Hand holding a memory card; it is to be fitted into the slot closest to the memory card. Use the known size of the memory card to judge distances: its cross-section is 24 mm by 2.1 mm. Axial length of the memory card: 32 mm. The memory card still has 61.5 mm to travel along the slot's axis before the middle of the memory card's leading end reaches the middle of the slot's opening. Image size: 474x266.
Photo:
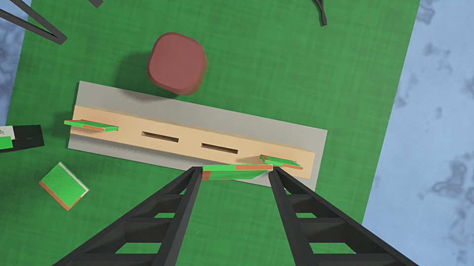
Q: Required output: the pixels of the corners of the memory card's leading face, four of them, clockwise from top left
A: (201, 175), (255, 174), (255, 179), (201, 180)
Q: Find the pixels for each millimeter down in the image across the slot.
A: 1.5
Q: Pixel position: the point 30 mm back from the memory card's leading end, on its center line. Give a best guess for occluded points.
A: (237, 168)
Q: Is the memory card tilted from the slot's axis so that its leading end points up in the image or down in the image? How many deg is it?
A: Down, 18.2°
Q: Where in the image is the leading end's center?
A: (228, 177)
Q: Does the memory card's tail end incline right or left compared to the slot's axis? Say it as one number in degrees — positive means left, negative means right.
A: -5.6
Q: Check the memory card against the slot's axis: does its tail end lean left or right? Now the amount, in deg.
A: Right, 5.6°
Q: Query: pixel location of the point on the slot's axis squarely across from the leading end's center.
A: (215, 164)
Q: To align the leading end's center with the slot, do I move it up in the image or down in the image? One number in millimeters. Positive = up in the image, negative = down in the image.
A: 5.9
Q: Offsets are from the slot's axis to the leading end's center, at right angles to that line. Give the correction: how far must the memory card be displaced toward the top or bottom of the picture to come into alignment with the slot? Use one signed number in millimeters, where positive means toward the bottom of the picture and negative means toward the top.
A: -5.9 mm
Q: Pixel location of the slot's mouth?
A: (219, 148)
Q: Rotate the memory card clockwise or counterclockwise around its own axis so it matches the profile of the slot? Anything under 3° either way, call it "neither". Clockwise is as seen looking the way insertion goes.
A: Clockwise
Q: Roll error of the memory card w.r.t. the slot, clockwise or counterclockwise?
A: Counterclockwise
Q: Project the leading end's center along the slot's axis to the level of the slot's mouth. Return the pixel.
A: (228, 157)
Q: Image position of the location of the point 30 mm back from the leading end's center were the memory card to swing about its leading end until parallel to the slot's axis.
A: (229, 196)
